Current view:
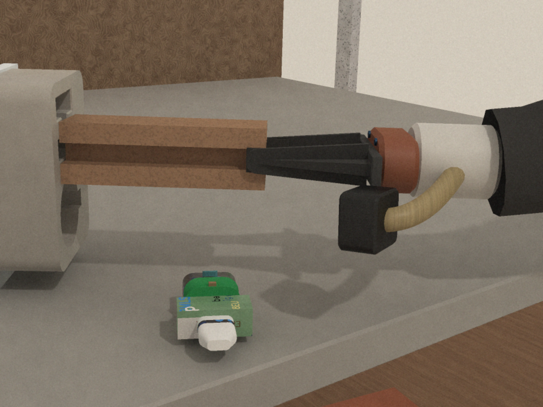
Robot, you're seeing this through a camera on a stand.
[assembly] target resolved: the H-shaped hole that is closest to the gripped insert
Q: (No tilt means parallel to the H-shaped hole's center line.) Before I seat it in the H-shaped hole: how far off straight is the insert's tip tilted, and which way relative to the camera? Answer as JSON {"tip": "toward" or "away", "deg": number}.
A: {"tip": "away", "deg": 2}

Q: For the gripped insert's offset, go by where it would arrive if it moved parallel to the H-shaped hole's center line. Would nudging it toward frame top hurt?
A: No

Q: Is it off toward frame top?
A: No

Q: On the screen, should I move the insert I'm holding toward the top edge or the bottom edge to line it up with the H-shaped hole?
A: top
